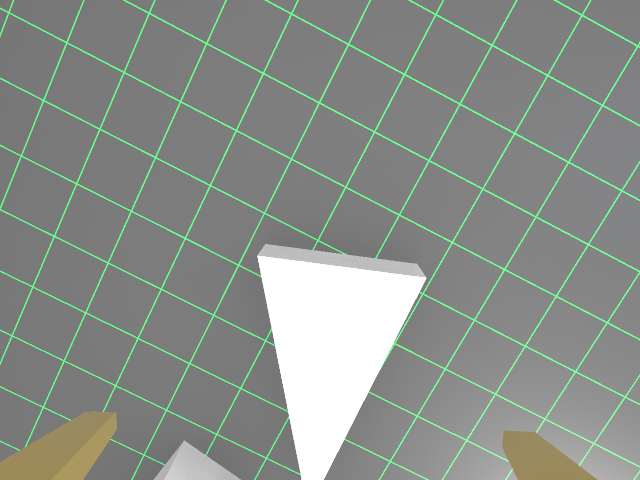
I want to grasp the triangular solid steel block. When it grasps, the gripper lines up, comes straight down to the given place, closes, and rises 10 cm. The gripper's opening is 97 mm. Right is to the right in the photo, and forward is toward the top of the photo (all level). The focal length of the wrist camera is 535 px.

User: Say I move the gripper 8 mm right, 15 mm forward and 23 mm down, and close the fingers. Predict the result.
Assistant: It's held firmly, and lifts cleanly.
